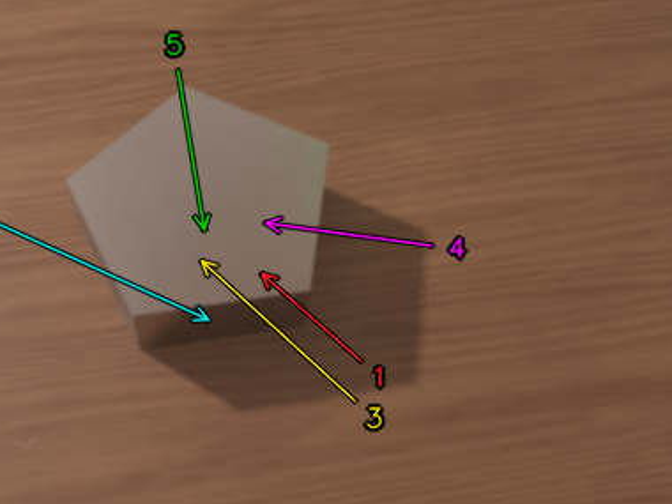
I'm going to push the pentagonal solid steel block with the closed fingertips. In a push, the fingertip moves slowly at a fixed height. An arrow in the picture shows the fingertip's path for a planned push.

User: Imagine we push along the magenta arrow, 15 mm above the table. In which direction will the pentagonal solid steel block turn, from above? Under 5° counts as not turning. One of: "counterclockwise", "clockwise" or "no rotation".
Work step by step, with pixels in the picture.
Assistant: The push goes from [432, 245] to [266, 223].
In the picture, it goes mostly left.
The center of mass is at [205, 219]. Projected to the push's height, it's at [204, 210].
The push's line passes through the center of mass.
Pushing left, through the center of mass, slides it with almost no turn.
Answer: no rotation
